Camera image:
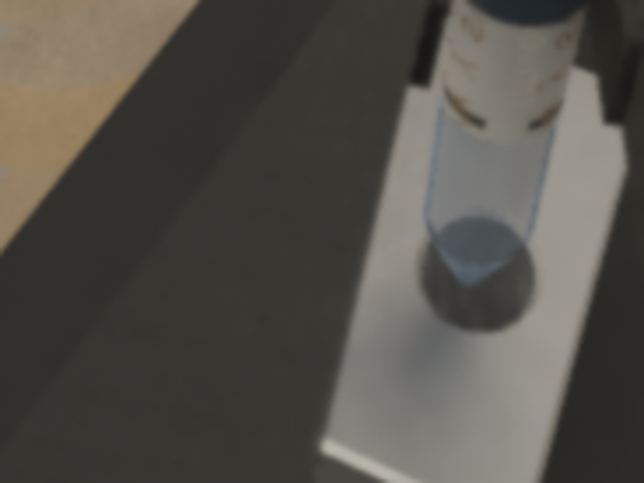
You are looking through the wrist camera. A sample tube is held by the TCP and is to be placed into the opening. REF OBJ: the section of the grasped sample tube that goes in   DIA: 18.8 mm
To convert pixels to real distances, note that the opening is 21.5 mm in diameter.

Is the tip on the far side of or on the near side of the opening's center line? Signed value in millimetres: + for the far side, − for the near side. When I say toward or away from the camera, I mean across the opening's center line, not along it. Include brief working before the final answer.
Tip at [469, 272], opening at [480, 267]
Gap along the axis ≈ 6.5 mm
Pushed straight in, it lands at [462, 293]
Its miss has a component of 30.8 px to the near side
Scale that way ≈ 5.4 px/mm
Offset = 30.8 / 5.4 = 5.7 mm
Answer: -5.7
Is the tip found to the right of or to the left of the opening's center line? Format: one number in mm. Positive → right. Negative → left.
-1.5
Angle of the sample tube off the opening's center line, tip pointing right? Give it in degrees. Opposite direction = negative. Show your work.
Tip at [469, 272]
50 mm back along its center line: [506, 72]
If it were straight, that would be at [530, 85]
The difference has a component of 27.0 px left
At about 6.66 px/mm, that's 27.0 / 6.66 = 4.1 mm
Its back end leans asin(4.1 / 50) = 5° that way, so its tip points right
Answer: 5
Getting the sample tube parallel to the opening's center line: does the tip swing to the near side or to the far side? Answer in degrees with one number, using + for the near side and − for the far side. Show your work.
If it were straight, the sample tube would be seen about 31° from end-on
It's seen about 33° from end-on
Its back end leans 33 - 31 = 2° to the far side, so its tip points to the near side
Answer: -2
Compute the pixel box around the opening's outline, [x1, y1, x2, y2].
[421, 212, 536, 327]
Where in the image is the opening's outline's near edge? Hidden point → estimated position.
[461, 323]
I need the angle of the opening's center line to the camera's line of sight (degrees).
32 degrees
